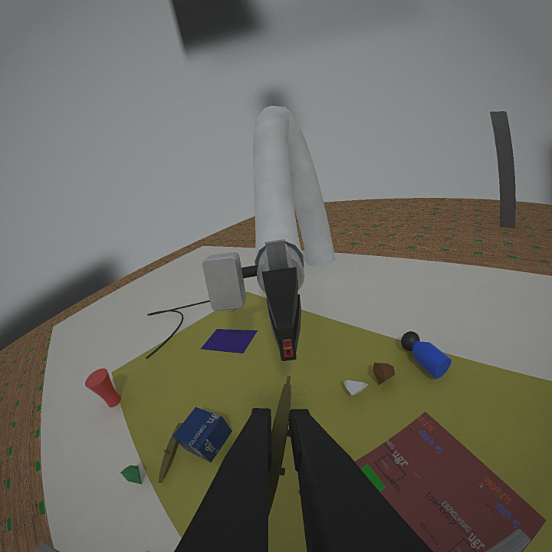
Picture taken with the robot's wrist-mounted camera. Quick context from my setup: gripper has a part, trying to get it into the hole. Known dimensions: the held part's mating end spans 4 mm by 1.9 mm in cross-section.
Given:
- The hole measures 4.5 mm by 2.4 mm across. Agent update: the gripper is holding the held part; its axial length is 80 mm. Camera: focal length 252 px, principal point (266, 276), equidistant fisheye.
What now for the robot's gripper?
Tilt the part's tail end 9.4° to the right, pivoting on its tip. Turn it 10.9° anticlockwise, as seen from its tail end. Move the part 1.0 mm to the right. Then push it straight in.
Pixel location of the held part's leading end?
(288, 378)
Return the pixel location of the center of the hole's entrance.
(288, 352)
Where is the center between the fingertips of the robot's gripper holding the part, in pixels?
(279, 417)
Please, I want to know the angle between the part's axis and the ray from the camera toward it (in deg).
46.7°
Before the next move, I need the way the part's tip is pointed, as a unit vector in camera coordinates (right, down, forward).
[0.18, -0.40, 0.90]
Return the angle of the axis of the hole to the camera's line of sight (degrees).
39.3°
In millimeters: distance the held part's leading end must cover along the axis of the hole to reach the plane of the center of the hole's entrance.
22.6 mm
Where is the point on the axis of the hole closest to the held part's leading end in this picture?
(290, 377)
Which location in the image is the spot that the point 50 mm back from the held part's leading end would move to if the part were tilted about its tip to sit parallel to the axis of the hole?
(294, 457)
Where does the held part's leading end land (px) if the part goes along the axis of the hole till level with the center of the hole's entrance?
(286, 353)
